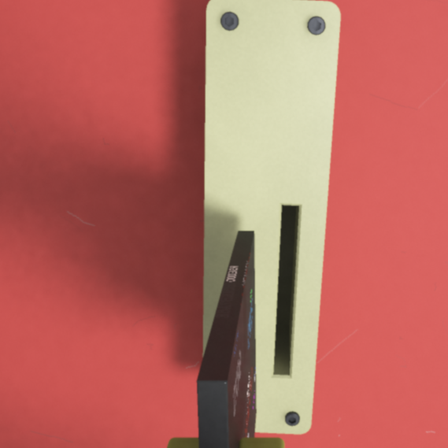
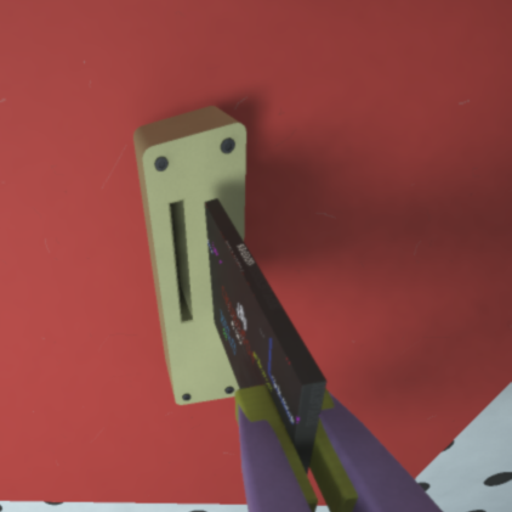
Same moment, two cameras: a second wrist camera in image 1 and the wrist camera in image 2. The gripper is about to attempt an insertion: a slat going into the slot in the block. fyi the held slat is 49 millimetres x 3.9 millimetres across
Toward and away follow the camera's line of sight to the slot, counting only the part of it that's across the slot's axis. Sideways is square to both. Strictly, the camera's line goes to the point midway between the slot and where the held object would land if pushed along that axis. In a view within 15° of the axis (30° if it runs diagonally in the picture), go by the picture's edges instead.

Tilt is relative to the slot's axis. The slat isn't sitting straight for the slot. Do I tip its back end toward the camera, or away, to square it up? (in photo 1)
Away
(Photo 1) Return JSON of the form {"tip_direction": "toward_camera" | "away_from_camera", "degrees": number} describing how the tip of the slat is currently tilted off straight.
{"tip_direction": "away_from_camera", "degrees": 5}
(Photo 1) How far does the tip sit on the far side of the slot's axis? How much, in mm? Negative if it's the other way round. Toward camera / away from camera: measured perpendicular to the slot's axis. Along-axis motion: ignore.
4
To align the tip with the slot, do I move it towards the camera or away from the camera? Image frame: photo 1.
Towards
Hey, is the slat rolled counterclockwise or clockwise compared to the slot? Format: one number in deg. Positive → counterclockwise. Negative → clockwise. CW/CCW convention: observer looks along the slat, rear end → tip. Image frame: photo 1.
3
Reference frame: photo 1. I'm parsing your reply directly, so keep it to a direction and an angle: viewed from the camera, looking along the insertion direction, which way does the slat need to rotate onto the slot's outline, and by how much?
clockwise 3°
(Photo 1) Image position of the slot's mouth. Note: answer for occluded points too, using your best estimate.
(285, 294)
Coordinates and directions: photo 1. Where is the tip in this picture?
(247, 324)
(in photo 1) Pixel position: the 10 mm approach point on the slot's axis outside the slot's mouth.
(285, 312)
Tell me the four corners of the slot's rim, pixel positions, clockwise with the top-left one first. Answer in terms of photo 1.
(281, 205), (299, 206), (289, 376), (273, 375)
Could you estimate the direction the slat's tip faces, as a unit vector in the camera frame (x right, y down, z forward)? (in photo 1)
[0.00, -0.23, 0.97]
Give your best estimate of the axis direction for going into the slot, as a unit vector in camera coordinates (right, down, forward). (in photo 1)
[0.01, -0.30, 0.95]
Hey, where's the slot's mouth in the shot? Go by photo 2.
(182, 268)
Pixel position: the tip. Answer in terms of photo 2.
(215, 267)
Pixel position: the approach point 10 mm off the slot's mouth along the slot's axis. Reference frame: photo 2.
(188, 281)
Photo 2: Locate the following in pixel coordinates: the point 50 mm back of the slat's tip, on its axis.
(263, 373)
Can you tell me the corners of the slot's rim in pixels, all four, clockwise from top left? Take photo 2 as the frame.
(170, 204), (183, 200), (193, 320), (182, 322)
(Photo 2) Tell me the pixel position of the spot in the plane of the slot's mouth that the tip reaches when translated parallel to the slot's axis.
(208, 253)
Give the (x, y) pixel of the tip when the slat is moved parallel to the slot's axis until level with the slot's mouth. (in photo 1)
(250, 305)
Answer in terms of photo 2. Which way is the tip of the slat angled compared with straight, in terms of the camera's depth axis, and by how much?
Toward the camera, 4°
